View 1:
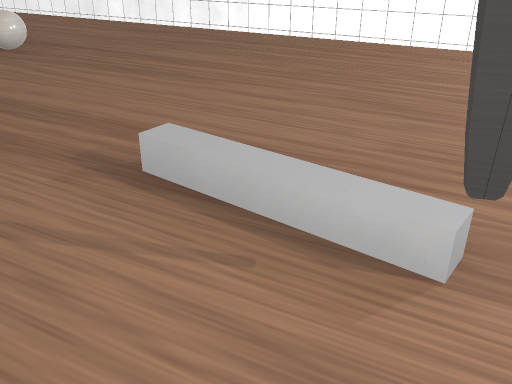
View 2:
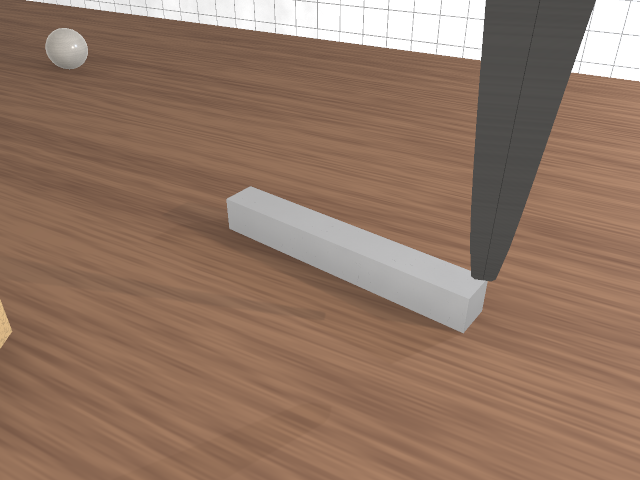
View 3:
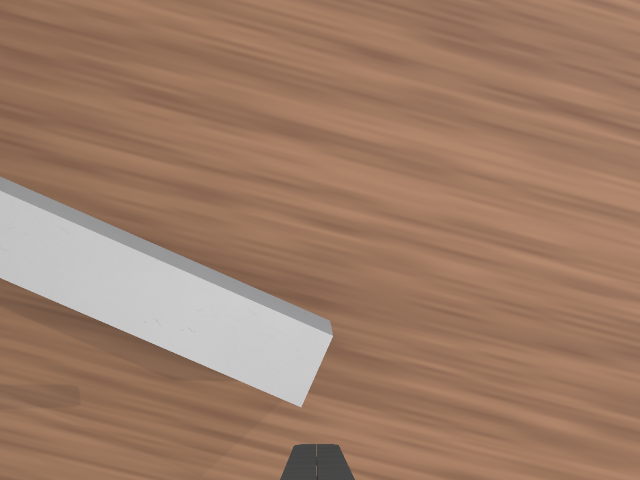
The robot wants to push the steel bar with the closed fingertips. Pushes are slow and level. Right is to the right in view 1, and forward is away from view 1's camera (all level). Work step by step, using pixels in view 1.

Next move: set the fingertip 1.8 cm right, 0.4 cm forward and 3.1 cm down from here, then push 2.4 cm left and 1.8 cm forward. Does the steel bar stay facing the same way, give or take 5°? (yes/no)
Center of mass: (277, 186)
Path: (510, 271) to (425, 242)
The line of the push goes through the center of mass.
That leaves almost no lever to turn it.
Answer: yes
